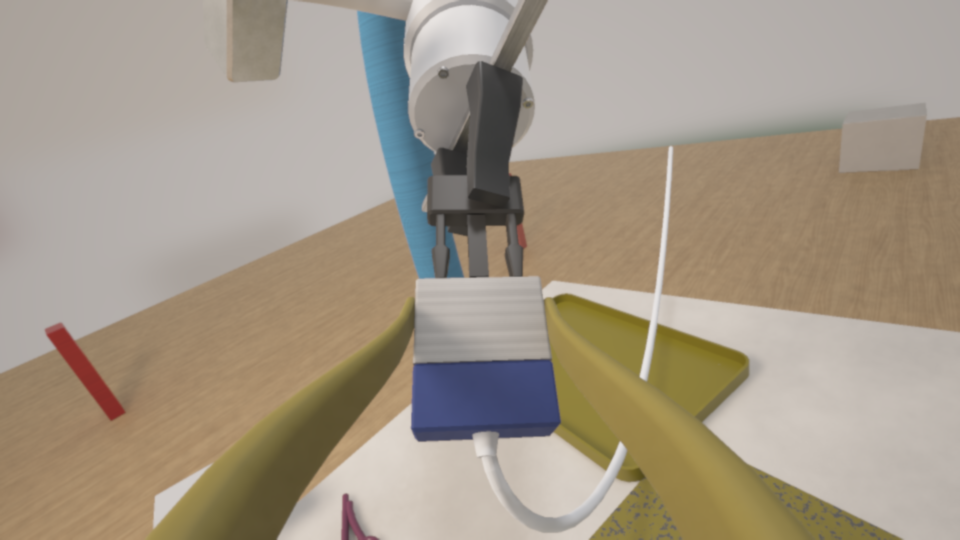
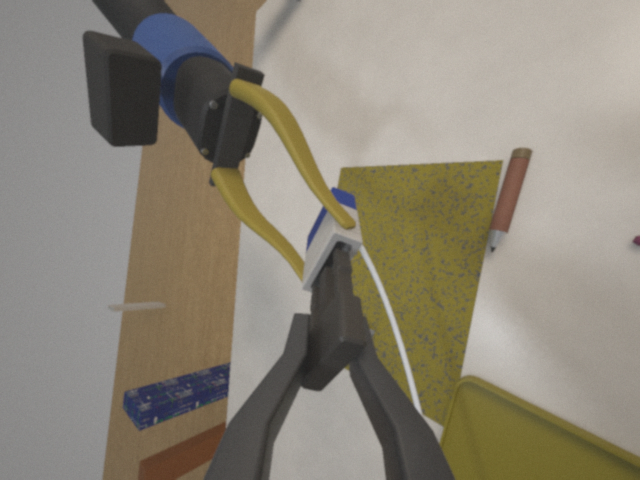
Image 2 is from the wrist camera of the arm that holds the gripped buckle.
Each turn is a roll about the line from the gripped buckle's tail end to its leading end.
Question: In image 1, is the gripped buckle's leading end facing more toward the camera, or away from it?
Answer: Toward
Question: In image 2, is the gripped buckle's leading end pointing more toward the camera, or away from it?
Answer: Away
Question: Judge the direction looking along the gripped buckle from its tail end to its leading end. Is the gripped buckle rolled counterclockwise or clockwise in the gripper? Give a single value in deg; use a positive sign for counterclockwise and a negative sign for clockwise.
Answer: -21
